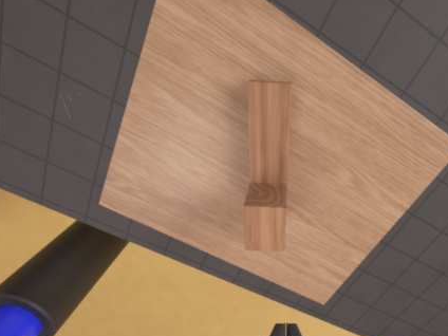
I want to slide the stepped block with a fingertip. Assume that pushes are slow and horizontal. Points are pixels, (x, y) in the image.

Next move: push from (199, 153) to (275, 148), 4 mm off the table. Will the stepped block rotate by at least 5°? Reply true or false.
true
